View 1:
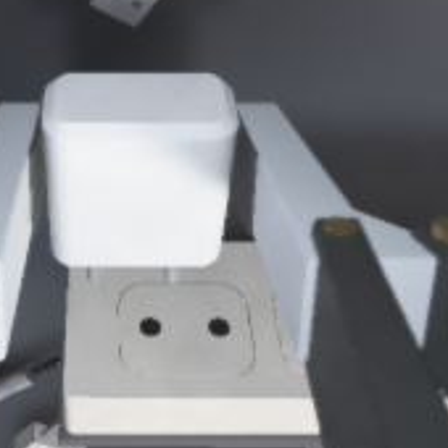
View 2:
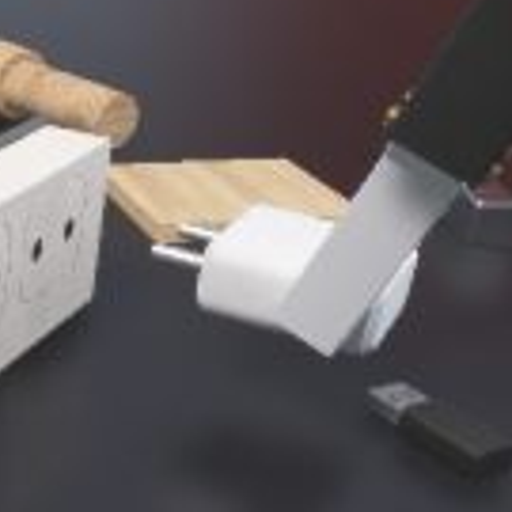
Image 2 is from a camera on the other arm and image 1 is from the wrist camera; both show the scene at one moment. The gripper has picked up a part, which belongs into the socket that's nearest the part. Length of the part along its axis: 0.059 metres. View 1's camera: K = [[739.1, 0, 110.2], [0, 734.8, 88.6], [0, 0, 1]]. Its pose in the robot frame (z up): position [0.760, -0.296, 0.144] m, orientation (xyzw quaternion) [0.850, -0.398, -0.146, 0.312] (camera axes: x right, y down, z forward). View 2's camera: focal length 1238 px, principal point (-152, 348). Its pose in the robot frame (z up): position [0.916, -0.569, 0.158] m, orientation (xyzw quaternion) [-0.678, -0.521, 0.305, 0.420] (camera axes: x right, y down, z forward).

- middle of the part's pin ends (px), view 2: (167, 239)
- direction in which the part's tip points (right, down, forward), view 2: [-0.82, -0.30, 0.48]
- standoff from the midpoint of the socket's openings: 26.2 mm
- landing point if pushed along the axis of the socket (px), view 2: (78, 216)
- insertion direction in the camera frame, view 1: [-0.01, 0.76, 0.65]
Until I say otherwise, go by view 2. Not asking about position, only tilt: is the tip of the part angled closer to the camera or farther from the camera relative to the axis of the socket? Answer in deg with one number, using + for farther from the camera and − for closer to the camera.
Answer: -1
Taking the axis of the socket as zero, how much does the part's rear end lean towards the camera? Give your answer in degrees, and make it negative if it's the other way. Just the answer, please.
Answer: -1
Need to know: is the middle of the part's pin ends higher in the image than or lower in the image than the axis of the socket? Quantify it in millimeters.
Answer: 7.8 mm higher
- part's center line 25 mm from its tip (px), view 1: (135, 210)
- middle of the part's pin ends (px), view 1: (133, 277)
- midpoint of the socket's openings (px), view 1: (184, 327)
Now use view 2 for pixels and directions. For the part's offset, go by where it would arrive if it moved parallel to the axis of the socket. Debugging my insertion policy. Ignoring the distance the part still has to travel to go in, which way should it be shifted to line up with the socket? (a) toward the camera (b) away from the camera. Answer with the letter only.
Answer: a
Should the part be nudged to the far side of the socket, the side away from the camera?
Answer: No
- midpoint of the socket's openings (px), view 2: (53, 240)
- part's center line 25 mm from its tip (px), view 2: (259, 263)
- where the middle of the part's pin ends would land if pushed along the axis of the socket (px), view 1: (131, 333)
